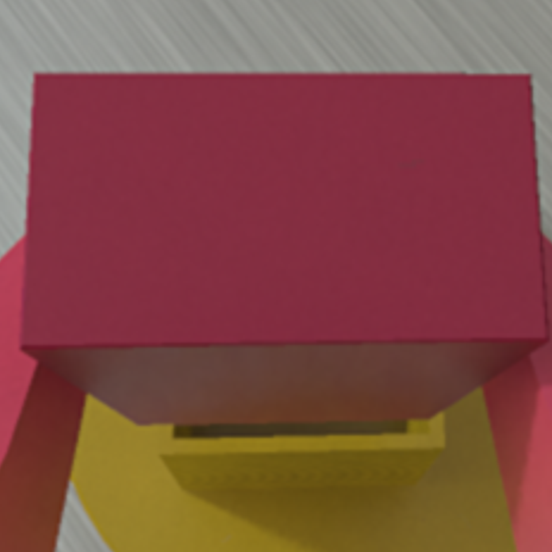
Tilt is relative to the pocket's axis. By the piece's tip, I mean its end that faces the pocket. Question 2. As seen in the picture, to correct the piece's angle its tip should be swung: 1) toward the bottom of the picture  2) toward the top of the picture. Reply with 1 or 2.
1
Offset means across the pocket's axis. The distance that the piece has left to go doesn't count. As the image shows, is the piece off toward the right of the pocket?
No
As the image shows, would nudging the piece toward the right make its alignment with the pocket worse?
No
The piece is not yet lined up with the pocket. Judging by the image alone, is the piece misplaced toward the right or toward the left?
Toward the left
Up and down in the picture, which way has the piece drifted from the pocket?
Down
